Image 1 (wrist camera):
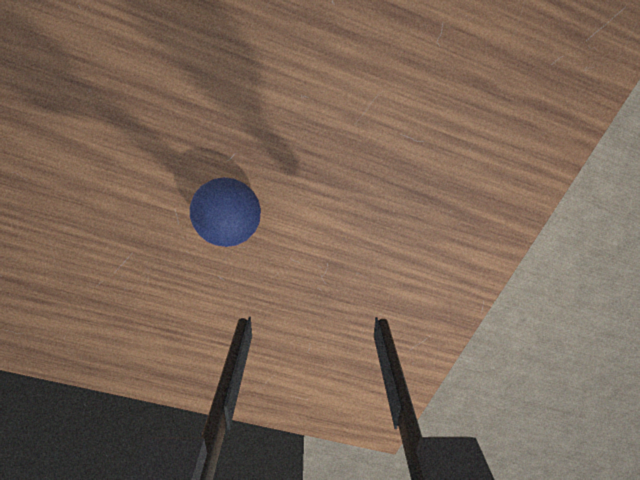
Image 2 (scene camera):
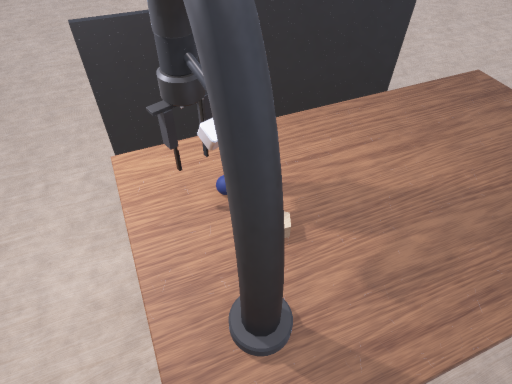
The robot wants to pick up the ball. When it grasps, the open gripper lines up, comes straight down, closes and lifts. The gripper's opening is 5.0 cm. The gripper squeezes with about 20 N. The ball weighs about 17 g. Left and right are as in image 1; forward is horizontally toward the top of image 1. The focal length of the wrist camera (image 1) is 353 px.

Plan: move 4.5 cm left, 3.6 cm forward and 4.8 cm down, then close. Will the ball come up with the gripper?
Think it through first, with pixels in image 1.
Open fingertips: (168, 203) and (271, 204)
Their height above the table: 3.9 cm
Way in: clear.
Between the pads: nothing. They close 0.3 cm short of it.
Answer: No.
